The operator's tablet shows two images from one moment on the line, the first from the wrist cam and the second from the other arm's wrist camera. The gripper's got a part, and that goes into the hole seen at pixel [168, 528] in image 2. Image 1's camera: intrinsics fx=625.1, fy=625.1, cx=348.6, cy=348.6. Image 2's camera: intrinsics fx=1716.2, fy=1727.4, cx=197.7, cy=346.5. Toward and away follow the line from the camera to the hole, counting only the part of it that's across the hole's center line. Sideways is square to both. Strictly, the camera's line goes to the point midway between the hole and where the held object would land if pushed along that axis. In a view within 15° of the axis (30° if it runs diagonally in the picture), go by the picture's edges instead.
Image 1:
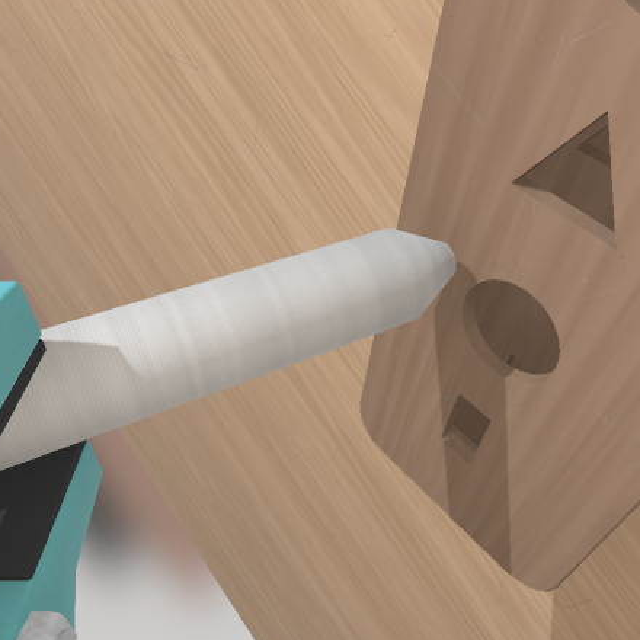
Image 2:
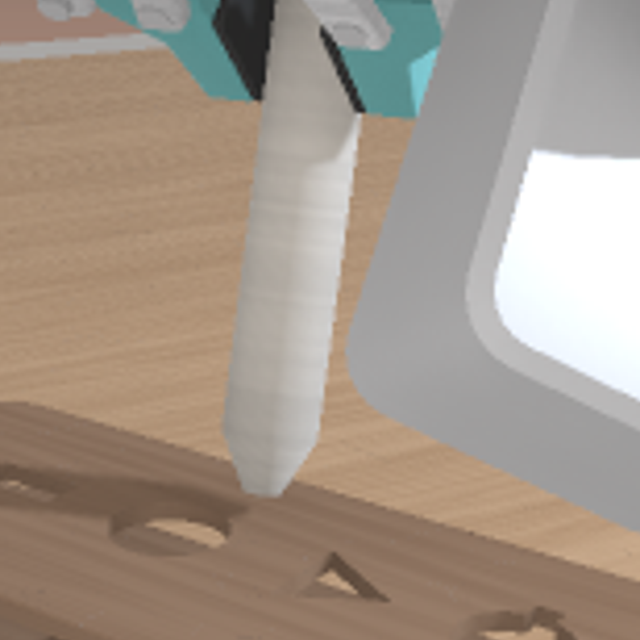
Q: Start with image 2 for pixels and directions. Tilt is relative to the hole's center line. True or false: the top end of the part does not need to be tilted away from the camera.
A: True
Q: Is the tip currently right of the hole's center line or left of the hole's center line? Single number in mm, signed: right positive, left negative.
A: 13
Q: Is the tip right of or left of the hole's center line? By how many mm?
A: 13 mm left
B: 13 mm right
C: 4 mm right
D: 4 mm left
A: B
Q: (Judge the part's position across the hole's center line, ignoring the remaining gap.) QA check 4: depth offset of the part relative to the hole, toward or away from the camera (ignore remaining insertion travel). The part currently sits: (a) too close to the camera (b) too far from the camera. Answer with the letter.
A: b
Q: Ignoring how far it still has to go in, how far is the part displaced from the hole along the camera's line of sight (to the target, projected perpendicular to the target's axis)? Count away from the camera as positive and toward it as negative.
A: +6 mm
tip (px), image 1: [445, 259]
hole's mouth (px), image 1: [508, 332]
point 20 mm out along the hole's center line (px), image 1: [418, 399]
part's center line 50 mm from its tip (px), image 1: [99, 373]
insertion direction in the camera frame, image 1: [0.73, -0.46, 0.50]
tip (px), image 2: [261, 491]
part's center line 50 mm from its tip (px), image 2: [308, 137]
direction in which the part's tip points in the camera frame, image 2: [-0.12, 0.98, 0.13]
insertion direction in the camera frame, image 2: [-0.01, 0.94, 0.33]
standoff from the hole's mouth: 3 mm
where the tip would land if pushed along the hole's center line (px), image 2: [261, 512]
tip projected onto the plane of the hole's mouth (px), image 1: [459, 251]
